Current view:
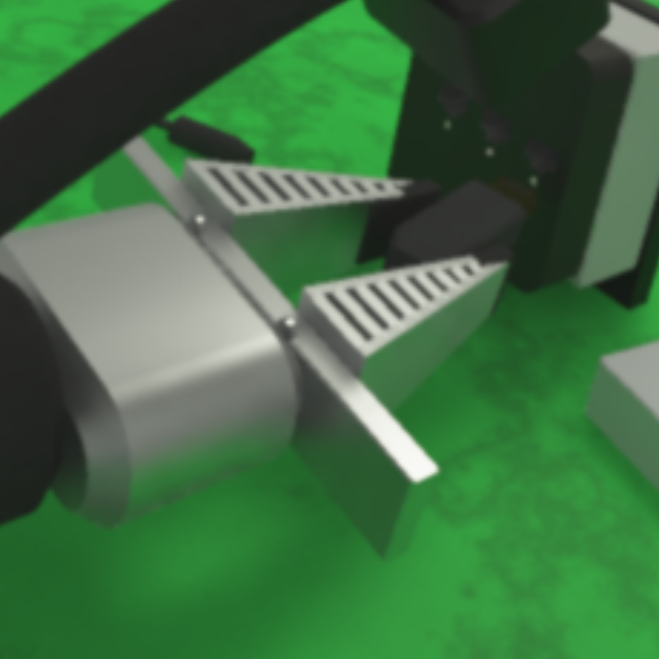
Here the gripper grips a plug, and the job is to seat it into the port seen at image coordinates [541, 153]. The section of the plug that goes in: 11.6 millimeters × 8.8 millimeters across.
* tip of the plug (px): (517, 194)
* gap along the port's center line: 7.5 mm
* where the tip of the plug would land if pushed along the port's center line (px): (536, 189)
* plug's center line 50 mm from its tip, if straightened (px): (370, 235)
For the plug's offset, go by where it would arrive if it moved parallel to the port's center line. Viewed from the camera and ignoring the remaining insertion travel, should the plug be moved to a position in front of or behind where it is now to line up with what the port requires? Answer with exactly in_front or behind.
in_front
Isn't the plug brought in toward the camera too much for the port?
No
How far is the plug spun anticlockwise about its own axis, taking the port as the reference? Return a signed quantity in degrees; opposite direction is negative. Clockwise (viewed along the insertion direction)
-6.3
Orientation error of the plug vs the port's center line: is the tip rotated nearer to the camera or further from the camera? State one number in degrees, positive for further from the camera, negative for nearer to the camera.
15.5
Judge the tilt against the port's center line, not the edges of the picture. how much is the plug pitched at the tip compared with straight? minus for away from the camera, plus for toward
-15.5°
